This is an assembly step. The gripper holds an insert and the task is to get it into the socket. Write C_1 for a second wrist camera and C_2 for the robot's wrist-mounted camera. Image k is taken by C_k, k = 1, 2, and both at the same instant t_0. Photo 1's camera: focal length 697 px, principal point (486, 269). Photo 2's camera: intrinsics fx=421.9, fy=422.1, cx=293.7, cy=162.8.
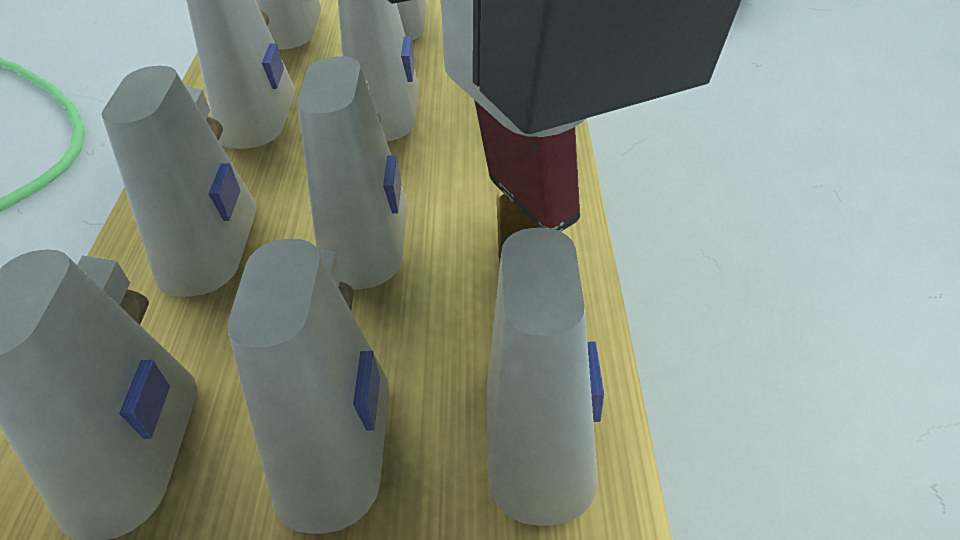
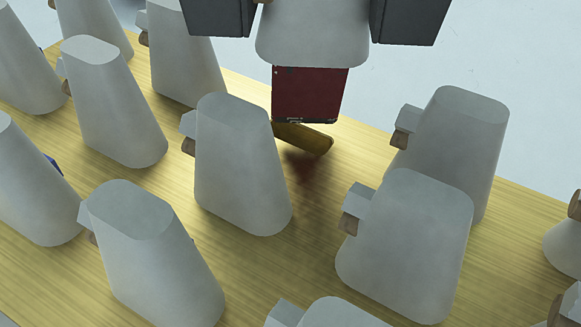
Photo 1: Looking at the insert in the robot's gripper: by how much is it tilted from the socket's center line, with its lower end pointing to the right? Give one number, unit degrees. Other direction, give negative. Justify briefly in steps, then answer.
Lower end at (533, 198)
10 mm back along its center line: (527, 149)
If it were straight, that would be at (533, 144)
The difference has a component of 6.7 px to the left
At about 7.14 px/mm, that's 6.7 / 7.14 = 0.9 mm
Its top leans asin(0.9 / 10) = 5° that way, so its lower end points to the right
Answer: 5

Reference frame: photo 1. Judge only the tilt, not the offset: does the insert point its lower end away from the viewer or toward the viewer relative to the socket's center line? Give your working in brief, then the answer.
If it were straight, the insert would be seen about 50° from end-on
It's seen about 44° from end-on
Its top leans 50 - 44 = 6° toward the viewer, so its lower end points away from the viewer
Answer: Away

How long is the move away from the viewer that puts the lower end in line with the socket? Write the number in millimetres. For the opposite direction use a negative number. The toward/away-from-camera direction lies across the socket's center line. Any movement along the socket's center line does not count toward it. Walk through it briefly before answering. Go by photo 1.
Photo 1: lower end at (533, 198), socket at (523, 226)
Photo 2: lower end at (303, 114), socket at (298, 134)
Let g be the gap along the axis, d the offset away from photo 1's camera, and s the offset to the right in photo 1
s ≈ 1.6 mm
In photo 1 it looks 4.2 mm out along the axis: 0.74 g + 0.68 d - 0.01 s = 4.2
In photo 2 it looks 1.2 mm across the axis (right is positive): -0.85 d + 0.52 s = 1.2
Solving: g = 6.1 mm, d = -0.4 mm
Answer: 0.4

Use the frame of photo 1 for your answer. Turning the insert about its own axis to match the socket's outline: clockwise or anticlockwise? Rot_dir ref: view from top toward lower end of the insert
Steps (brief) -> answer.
Across its lower end, its midline runs from (518, 207) to (548, 189)
Matched to the socket, that would run from (514, 200) to (552, 196)
So it's rolled about 32° anticlockwise
Answer: Clockwise

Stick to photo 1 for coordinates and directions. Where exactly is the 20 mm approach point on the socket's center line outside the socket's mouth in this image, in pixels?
(522, 119)

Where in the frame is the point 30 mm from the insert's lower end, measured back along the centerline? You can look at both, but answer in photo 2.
(316, 14)

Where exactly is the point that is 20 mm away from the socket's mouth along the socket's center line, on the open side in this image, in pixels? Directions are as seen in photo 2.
(300, 71)

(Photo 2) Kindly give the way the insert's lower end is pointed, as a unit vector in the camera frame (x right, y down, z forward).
[-0.06, 0.55, 0.83]

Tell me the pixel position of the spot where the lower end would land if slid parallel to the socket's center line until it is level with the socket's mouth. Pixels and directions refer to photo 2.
(302, 132)

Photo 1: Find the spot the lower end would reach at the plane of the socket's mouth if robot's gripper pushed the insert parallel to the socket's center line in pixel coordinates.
(533, 228)

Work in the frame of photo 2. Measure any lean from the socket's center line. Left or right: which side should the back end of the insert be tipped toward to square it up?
Left
